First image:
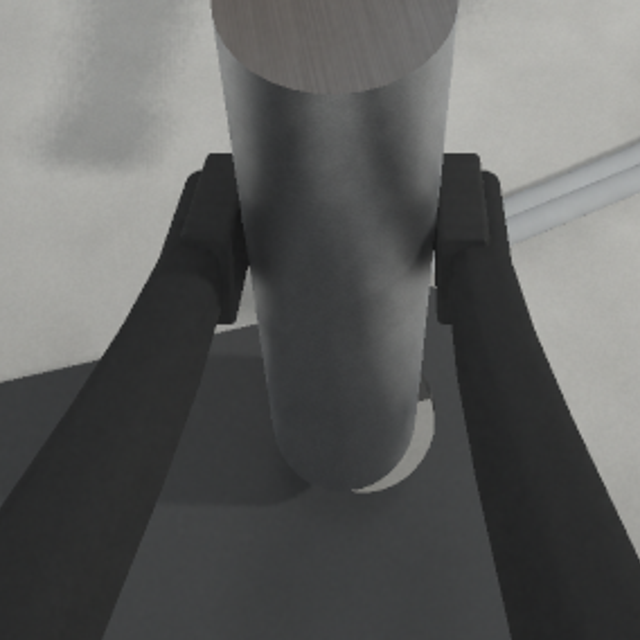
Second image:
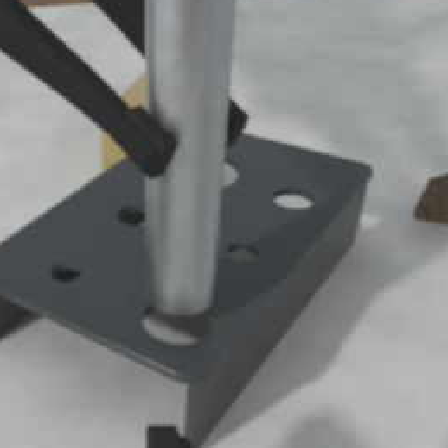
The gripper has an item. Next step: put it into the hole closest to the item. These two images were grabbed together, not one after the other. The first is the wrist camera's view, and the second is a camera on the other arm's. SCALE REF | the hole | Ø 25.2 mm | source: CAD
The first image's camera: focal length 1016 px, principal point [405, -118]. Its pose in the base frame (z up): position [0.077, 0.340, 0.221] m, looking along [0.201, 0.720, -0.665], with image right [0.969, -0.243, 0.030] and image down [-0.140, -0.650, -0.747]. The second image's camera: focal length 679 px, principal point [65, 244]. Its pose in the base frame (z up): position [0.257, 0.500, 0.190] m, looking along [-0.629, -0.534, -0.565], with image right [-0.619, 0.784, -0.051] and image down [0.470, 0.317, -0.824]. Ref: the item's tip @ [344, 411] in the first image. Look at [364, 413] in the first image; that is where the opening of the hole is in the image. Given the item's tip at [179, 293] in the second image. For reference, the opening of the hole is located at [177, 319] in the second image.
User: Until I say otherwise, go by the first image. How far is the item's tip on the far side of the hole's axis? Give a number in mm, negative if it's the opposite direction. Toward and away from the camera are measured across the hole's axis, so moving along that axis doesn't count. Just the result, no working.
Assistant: -3

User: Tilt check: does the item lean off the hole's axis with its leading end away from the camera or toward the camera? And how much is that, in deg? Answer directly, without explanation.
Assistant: Away, 1 deg

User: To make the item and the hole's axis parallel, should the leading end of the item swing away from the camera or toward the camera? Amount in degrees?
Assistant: Toward, 1 deg

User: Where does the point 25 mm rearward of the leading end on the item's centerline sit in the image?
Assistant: [343, 349]

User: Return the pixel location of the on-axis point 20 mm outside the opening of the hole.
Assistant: [365, 365]

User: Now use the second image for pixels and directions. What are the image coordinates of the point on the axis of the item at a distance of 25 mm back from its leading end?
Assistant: [181, 234]

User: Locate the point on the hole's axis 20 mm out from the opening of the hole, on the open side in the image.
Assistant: [180, 274]

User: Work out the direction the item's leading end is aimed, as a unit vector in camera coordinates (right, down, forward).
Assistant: [0.06, 0.83, 0.55]

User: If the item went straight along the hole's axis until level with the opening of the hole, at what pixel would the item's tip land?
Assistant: [178, 311]

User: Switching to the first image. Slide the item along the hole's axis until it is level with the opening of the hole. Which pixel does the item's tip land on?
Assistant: [345, 431]
